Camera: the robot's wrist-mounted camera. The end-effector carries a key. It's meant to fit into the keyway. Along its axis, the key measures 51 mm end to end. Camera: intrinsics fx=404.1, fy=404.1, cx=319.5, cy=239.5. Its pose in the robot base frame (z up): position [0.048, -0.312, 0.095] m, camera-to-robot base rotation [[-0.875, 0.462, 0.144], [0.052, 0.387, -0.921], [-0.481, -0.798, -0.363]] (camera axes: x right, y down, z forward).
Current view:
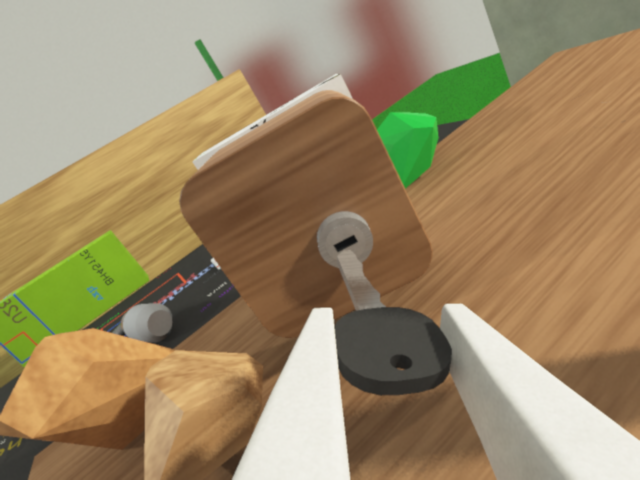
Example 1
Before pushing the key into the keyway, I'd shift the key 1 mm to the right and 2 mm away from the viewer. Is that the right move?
Not yet. Swing the key's back end 5° to the left and 3° toward the viewer, pivoting on its tip. Roll it 28° anticlockwise, as seen from its back end. Then make that move, and guide it straight in.
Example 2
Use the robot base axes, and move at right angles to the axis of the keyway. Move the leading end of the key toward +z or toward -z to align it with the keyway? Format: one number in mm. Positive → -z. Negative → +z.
2
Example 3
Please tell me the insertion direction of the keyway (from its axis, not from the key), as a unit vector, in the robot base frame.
[0.00, -1.00, 0.00]
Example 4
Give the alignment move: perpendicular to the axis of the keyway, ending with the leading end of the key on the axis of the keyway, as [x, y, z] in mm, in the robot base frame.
[0.0, 0.0, -2.2]
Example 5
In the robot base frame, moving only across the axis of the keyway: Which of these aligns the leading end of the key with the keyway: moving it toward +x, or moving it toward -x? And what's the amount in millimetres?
0 mm
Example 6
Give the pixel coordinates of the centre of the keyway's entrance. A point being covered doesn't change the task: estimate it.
(345, 243)
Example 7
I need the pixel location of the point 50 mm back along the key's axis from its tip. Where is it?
(405, 380)
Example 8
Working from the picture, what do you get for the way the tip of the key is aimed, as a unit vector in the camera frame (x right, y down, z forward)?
[-0.14, -0.41, 0.90]
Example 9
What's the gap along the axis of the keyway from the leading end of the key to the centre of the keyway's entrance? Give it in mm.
12 mm
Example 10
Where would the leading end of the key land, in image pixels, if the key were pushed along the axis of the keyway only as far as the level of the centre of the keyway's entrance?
(342, 237)
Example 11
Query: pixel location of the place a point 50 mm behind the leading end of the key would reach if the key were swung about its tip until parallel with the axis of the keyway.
(380, 376)
